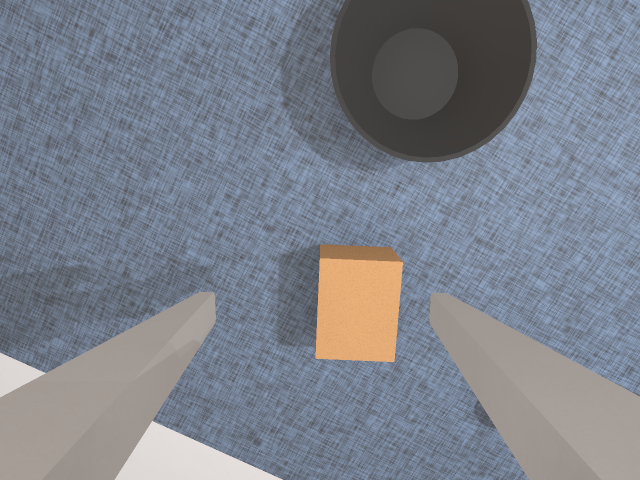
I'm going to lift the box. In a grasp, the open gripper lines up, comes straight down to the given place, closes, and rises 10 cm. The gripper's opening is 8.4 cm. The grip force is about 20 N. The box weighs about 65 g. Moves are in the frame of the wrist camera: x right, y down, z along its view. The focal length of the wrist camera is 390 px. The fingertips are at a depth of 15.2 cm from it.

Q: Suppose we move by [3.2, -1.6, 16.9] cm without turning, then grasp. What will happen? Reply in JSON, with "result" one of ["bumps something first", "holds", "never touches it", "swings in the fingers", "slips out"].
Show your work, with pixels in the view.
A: Open fingertips: [308, 251] and [410, 252]
Their height above the table: 2.0 cm
Way in: clear.
The fingers overlap it by 3.2 cm from their tips.
Width at the pads: 6.2 cm
Once gripped, the pads press on it head-on.
Weight: about 65 g
Center of mass: [355, 299], 3.9 cm horizontally from the middle of where it's gripped
The pads can hold that.
Answer: {"result": "holds"}

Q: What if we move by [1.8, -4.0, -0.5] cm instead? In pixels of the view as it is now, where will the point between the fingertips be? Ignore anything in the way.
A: [371, 203]
